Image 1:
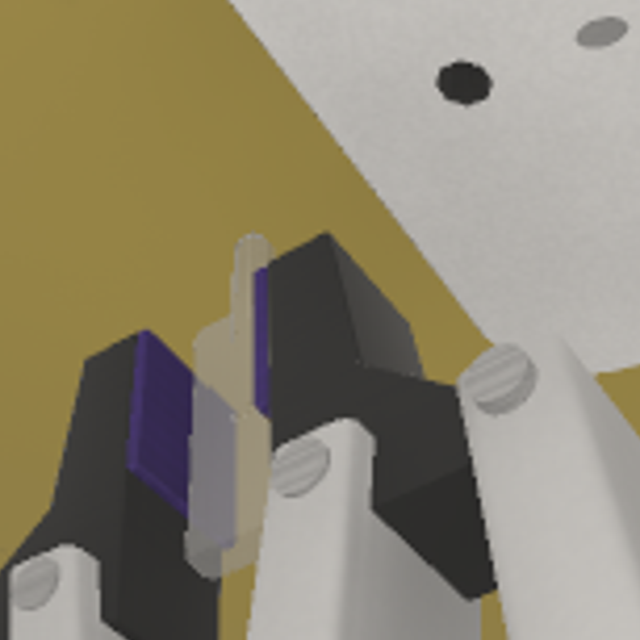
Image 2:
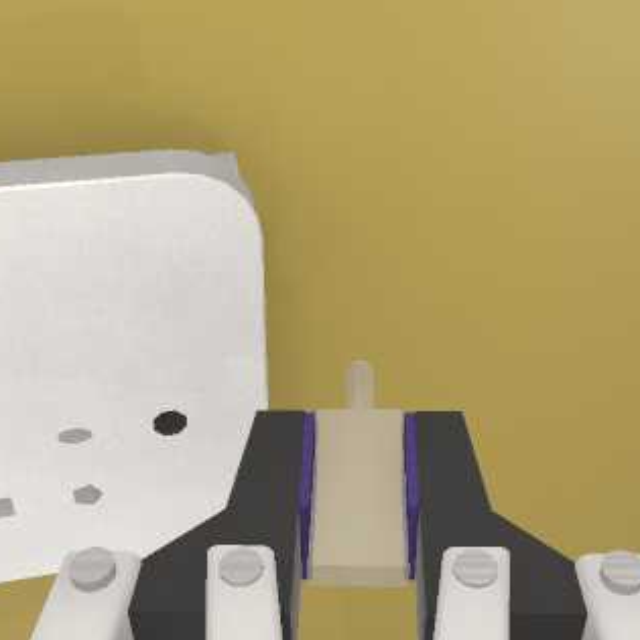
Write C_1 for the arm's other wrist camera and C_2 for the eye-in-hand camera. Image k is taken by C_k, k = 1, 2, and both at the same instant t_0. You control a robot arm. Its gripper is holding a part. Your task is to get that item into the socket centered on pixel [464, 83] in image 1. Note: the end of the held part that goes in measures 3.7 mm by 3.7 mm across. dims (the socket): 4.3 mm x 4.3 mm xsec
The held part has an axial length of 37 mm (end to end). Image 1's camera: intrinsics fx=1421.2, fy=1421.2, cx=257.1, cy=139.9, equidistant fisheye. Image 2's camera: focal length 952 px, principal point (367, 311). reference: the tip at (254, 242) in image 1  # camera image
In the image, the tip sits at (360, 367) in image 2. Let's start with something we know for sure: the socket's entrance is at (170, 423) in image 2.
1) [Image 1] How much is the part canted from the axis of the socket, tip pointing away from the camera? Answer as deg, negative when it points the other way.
+8
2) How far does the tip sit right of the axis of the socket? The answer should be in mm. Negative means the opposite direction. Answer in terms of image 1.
-15.2
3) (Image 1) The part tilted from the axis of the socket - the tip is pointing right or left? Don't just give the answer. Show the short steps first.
Tip at (254, 242)
30 mm back along its center line: (253, 479)
If it were straight, that would be at (177, 497)
The difference has a component of 71.4 px right
At about 12.21 px/mm, that's 71.4 / 12.21 = 5.8 mm
Its back end leans asin(5.8 / 30) = 11° that way, so its tip points left
Final answer: Left
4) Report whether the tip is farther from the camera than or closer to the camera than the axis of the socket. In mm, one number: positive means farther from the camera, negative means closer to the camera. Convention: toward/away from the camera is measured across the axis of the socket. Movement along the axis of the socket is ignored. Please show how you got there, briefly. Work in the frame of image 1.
Image 1: tip at (254, 242), socket at (464, 83)
Image 2: tip at (360, 367), socket at (170, 423)
Let g be the gap along the axis, d the offset away from image 1's camera, and s the offset to the right in image 1
s ≈ -15.2 mm
In image 1 it looks 18.3 mm out along the axis: 0.64 g + 0.77 d + 0.08 s = 18.3
In image 2 it looks -4.3 mm out along the axis: 0.69 g - 0.54 d - 0.48 s = -4.3
Solving: g = 1.8 mm, d = 23.8 mm
Final answer: +23.8
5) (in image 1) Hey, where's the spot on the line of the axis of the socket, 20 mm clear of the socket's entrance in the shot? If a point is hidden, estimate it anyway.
(436, 250)
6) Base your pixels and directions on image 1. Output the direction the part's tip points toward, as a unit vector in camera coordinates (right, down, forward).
[0.00, -0.59, 0.81]
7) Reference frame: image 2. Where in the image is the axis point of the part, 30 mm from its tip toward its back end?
(358, 529)
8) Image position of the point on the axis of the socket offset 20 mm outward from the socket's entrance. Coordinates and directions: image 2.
(182, 531)
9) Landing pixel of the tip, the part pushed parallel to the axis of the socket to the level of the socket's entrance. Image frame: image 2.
(357, 358)
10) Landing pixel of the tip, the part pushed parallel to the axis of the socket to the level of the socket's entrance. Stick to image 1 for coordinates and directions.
(258, 228)
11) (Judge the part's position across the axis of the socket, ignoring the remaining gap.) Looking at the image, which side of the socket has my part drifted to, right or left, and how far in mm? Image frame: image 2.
Right, 28.0 mm
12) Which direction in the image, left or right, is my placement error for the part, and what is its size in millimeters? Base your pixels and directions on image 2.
Right, 28.0 mm
